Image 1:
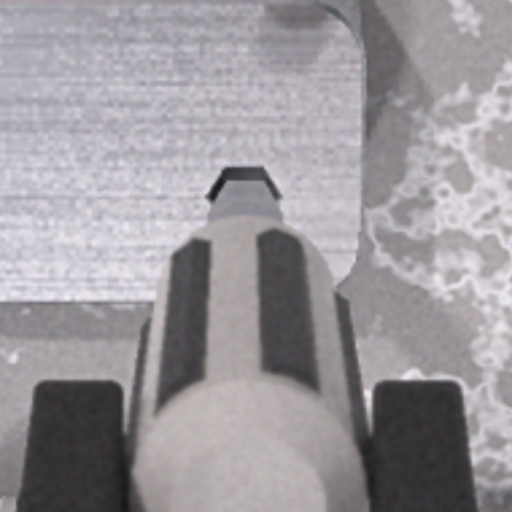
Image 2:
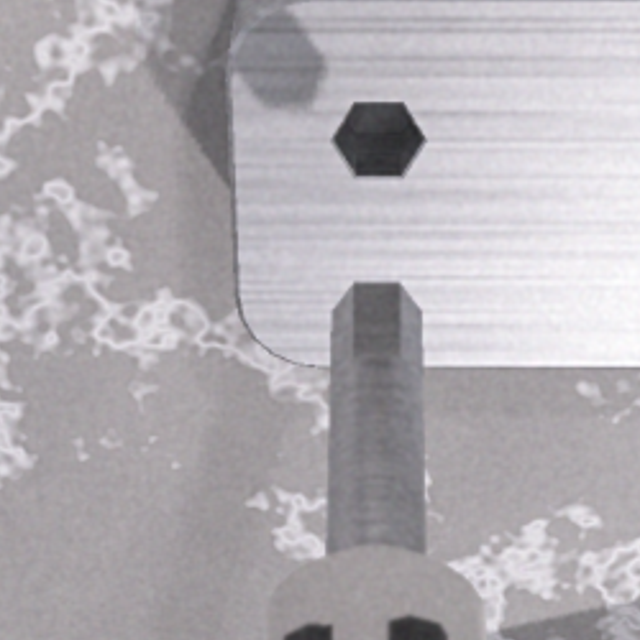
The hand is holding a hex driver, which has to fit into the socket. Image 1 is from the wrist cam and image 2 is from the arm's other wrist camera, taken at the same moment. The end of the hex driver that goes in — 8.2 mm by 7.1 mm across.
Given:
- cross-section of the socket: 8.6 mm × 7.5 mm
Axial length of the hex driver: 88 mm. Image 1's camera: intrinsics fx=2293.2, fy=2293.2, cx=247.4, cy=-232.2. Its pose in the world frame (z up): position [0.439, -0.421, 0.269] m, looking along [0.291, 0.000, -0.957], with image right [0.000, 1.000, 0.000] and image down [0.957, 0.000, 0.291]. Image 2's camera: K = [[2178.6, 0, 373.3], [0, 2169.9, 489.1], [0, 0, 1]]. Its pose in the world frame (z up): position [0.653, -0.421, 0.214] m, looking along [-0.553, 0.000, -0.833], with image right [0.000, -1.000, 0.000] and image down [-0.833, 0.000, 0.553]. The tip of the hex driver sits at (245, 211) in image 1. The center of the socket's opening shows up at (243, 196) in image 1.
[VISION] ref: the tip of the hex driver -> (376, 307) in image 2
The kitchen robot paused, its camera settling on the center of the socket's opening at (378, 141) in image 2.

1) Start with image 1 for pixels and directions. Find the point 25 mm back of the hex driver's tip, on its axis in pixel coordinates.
(245, 273)
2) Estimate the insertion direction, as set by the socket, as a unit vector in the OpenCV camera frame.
[0.00, -0.29, 0.96]
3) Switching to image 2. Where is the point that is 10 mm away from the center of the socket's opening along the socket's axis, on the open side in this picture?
(379, 186)
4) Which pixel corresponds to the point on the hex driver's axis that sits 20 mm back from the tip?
(376, 470)
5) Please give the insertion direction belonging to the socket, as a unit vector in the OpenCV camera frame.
[0.00, -0.55, 0.83]
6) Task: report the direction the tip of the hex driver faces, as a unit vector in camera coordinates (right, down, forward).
[0.00, -0.74, 0.68]
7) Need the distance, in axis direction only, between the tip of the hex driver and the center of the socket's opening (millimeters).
18.5
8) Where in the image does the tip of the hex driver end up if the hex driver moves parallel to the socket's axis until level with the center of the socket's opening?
(376, 215)
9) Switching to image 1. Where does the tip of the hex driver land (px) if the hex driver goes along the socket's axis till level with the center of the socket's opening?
(245, 136)
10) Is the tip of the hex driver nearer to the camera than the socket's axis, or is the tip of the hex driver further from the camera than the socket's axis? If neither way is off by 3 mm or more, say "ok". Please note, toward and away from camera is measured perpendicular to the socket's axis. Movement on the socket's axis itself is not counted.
nearer
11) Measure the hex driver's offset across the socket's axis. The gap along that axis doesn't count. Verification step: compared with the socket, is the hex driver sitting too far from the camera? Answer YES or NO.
NO
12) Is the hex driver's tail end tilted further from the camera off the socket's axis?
no
